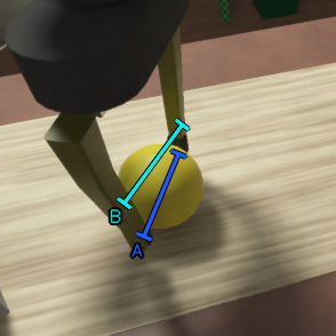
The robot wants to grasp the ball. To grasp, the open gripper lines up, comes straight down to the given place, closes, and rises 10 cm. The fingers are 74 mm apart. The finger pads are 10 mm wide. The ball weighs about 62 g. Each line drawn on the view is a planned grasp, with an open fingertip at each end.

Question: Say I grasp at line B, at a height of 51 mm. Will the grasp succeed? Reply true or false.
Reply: false
